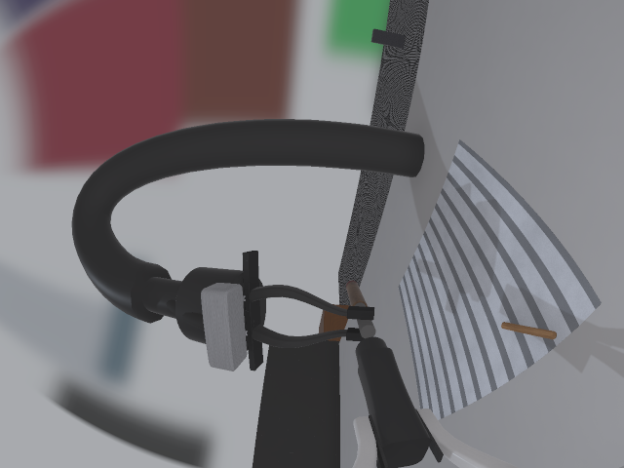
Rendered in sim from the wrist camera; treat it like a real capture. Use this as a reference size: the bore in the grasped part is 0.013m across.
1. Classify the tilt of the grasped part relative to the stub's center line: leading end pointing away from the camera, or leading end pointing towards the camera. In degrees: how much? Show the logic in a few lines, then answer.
If it were straight, the grasped part would be seen about 29° from end-on
It's seen about 36° from end-on
Its tail end leans 36 - 29 = 7° away from the camera, so its leading end points towards the camera
Final answer: 7° towards
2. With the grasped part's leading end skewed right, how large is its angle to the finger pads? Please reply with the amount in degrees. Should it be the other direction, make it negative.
1
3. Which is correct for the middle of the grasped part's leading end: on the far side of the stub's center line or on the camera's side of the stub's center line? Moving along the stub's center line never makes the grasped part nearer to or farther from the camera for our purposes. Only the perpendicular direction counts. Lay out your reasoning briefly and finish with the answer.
Leading end at (371, 349), stub at (368, 332)
Gap along the axis ≈ 21.6 mm
Pushed straight on, it lands at (367, 337)
Its miss has a component of 4.7 px away from the camera
Scale that way ≈ 1.13 px/mm
Offset = 4.7 / 1.13 = 4.2 mm
Final answer: Far side
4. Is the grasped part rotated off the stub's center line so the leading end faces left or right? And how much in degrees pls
0°
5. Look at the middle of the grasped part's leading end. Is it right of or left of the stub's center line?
Left
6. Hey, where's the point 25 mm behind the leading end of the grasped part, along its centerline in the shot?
(377, 371)
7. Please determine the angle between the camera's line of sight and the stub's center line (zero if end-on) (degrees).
25
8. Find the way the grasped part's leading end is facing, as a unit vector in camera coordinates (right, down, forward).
[0.02, -0.15, 0.99]
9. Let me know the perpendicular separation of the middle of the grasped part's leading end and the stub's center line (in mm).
4.7
